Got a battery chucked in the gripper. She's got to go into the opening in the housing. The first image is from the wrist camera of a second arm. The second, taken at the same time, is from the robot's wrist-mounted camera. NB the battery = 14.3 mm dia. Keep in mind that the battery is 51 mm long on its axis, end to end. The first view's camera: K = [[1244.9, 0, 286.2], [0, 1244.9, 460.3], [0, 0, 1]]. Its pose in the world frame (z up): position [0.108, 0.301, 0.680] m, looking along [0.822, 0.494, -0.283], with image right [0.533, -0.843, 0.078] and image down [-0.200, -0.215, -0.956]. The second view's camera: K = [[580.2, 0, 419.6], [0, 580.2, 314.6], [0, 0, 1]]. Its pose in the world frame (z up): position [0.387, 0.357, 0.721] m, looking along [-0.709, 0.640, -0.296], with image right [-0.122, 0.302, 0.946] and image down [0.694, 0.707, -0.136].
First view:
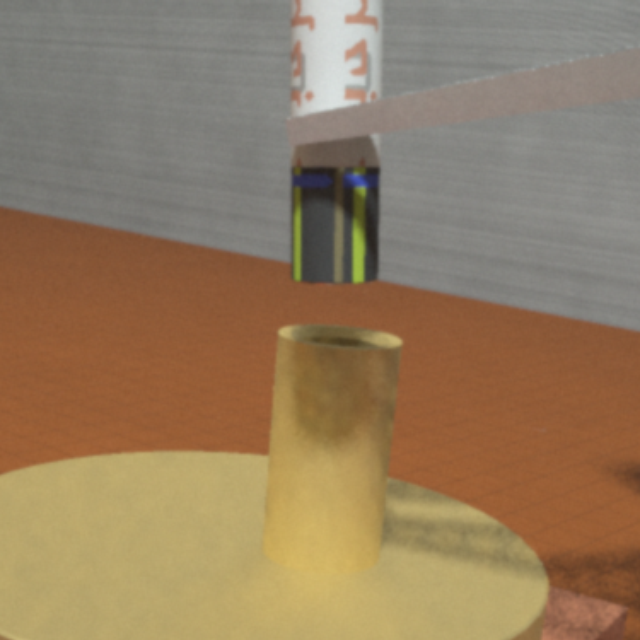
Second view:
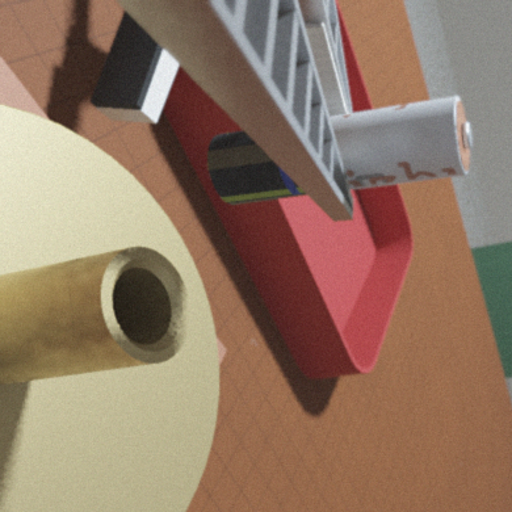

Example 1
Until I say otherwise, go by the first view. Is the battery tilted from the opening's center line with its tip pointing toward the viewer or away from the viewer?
toward
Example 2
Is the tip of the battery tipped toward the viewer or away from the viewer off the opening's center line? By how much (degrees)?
2.7° toward
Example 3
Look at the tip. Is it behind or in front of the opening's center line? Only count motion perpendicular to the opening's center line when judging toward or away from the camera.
in front
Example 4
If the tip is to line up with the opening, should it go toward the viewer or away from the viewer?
away
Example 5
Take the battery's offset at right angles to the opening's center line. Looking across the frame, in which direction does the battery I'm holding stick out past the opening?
To the left.
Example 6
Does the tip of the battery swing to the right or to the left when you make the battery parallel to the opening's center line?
left
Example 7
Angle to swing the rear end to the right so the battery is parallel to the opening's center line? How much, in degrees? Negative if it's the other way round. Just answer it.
4.6
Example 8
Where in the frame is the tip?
(334, 280)
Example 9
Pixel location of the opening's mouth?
(340, 336)
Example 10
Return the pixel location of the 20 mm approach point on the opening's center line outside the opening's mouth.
(350, 229)
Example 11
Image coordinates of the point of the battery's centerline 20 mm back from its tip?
(335, 154)
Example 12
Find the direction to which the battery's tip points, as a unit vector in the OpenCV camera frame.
[0.00, 0.97, 0.23]
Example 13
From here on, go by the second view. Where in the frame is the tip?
(226, 170)
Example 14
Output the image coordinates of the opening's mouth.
(150, 304)
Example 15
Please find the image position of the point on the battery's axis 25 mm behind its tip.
(338, 154)
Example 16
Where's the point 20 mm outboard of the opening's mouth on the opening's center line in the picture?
(236, 289)
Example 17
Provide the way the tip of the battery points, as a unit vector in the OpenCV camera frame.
[-0.97, 0.07, 0.24]
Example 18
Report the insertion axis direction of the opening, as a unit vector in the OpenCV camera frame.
[-0.95, 0.14, 0.30]
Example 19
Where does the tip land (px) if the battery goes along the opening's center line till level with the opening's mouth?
(169, 184)
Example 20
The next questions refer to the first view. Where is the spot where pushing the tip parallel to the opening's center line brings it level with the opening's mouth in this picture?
(326, 366)
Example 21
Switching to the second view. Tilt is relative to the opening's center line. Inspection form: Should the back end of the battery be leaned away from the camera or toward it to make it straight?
The back end should be leaned 2.5° toward the camera.
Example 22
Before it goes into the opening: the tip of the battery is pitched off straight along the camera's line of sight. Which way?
Toward the lens
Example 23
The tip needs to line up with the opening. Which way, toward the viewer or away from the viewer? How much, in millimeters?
16 mm toward
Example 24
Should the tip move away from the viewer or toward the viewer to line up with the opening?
toward
